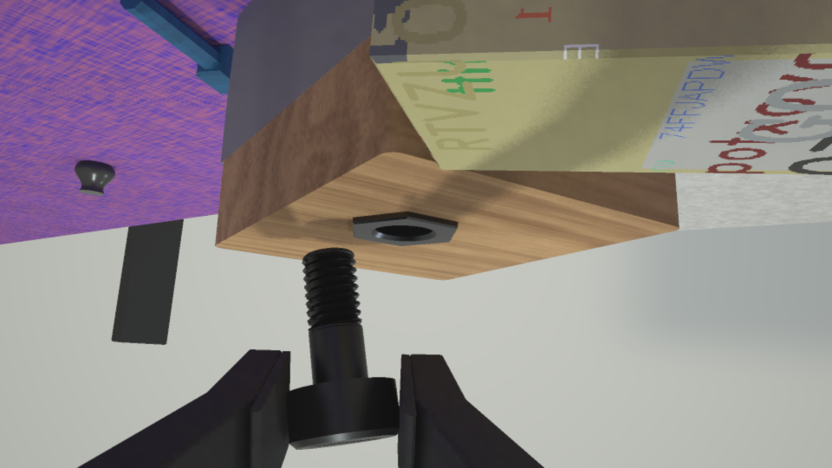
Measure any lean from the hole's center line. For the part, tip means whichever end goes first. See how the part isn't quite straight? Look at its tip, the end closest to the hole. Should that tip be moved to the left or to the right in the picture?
Right

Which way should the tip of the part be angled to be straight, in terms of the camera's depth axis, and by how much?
Toward the camera, 6°

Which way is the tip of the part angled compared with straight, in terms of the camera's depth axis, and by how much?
Away from the camera, 6°

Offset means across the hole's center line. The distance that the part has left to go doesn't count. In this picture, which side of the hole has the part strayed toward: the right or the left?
It has strayed toward the left.

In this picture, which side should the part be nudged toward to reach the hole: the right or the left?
It should be nudged toward the right.

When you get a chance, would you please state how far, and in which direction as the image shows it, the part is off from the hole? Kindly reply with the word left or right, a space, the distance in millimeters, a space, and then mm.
left 17 mm
